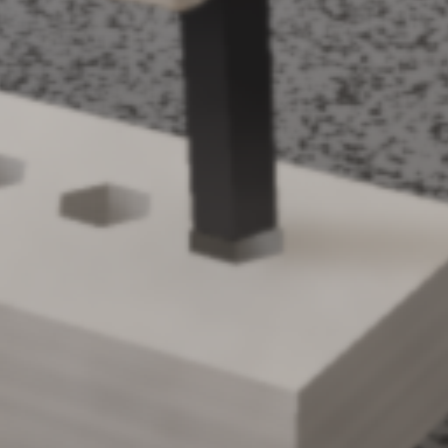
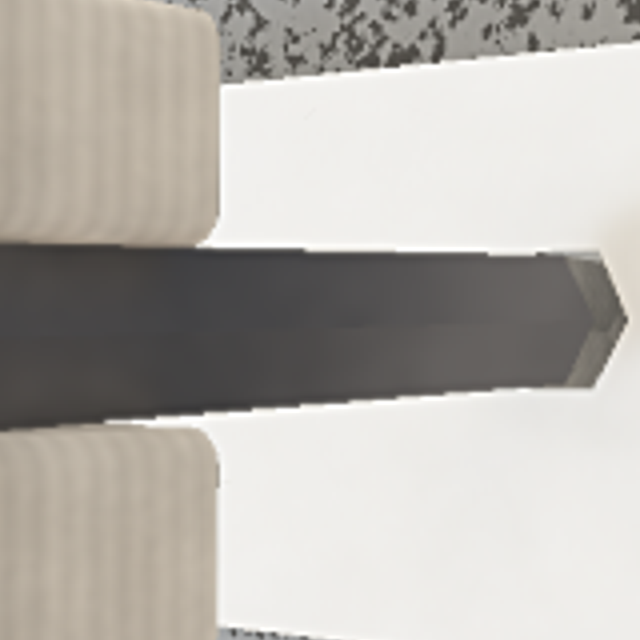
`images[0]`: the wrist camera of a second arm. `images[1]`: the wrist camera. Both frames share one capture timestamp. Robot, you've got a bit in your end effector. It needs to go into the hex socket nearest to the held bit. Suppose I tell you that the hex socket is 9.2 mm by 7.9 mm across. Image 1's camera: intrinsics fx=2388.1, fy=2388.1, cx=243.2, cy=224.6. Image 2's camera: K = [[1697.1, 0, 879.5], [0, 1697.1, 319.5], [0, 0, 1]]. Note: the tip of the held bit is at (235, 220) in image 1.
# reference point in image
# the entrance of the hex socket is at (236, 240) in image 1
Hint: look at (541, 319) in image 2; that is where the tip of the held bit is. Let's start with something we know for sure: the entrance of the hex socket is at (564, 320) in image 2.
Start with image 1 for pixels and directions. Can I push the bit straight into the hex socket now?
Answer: Not yet. Swing the bit's tail end 3° right and 5° away from the camera, pivoting on its tip. Then slide it straight in.
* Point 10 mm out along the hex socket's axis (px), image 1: (236, 131)
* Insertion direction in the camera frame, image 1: [0.00, 0.90, 0.44]
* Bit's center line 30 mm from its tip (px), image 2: (50, 334)
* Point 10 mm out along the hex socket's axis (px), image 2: (438, 305)
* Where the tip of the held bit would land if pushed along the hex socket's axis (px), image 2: (564, 322)
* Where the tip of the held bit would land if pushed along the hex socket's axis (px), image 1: (235, 241)
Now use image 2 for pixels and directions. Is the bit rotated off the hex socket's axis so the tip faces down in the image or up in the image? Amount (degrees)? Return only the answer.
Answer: Up, 5°
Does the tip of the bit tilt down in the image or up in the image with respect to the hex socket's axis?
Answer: Up
